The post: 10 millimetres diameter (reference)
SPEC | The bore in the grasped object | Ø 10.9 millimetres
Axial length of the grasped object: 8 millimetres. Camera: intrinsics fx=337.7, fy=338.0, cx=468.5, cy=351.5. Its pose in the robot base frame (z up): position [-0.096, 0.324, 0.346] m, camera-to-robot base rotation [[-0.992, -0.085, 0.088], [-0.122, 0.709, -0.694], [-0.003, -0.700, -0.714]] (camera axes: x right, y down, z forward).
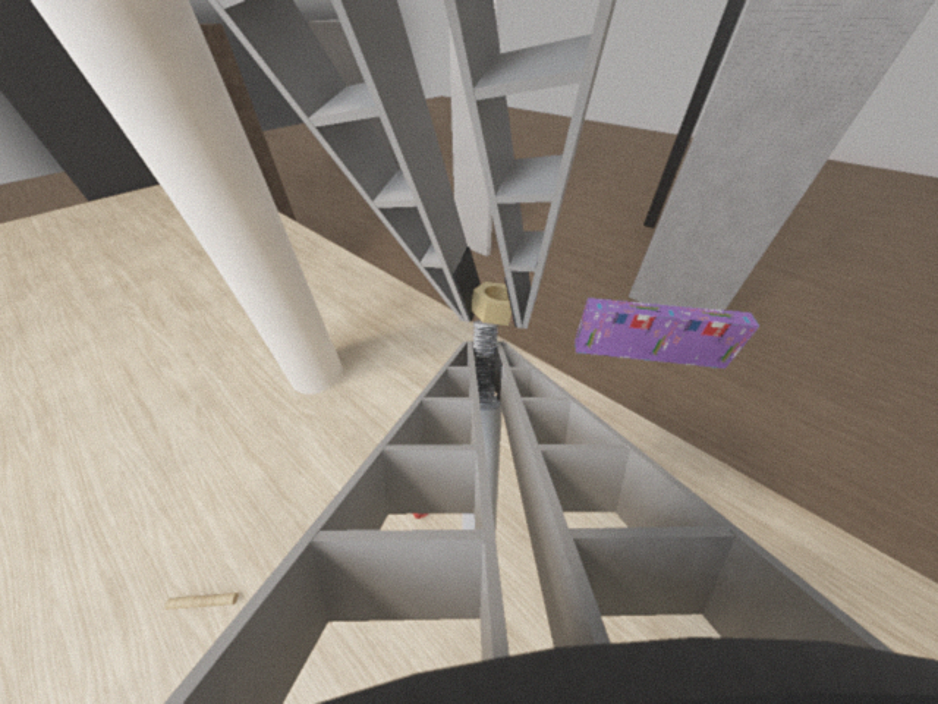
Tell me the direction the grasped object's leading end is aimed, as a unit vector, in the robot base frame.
[0.13, 0.15, -0.98]
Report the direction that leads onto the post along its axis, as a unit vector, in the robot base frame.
[-0.04, 0.47, -0.88]
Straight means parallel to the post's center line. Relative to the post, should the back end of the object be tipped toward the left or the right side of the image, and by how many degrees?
Toward the left side, 9 degrees
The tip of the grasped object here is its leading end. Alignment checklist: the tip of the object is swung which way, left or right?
left
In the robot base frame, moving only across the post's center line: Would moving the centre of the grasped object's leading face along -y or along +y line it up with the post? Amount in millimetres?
Can't tell exactly from this view: somewhere between 7.0 mm -y and 6.0 mm +y. I'd look again from closer, or from another side.
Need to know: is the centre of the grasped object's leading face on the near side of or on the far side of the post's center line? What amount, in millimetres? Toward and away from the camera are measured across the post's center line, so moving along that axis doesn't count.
Unclear from this view: probably between 8.0 mm to the near side and 4.0 mm to the far side. I'd look again from closer, or from another side.
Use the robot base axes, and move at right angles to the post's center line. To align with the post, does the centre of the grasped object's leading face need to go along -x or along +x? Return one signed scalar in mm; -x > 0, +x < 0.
-3.2
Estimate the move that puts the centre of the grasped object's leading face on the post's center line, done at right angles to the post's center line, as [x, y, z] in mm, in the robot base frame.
[3.2, -0.7, -0.5]
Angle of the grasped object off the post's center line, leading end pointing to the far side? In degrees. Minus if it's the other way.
20
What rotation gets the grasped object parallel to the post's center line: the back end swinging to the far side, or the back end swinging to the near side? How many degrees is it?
far side, 20°
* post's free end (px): (485,322)
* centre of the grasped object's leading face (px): (494,313)
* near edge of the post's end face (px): (485,325)
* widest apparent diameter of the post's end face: 25 px
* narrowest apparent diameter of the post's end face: 5 px
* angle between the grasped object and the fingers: 27°
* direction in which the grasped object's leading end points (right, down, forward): [-0.15, 0.78, 0.61]
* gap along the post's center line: 4.1 mm
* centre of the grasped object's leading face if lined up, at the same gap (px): (486,312)
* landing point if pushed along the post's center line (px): (493,323)
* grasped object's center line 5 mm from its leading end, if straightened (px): (494,299)
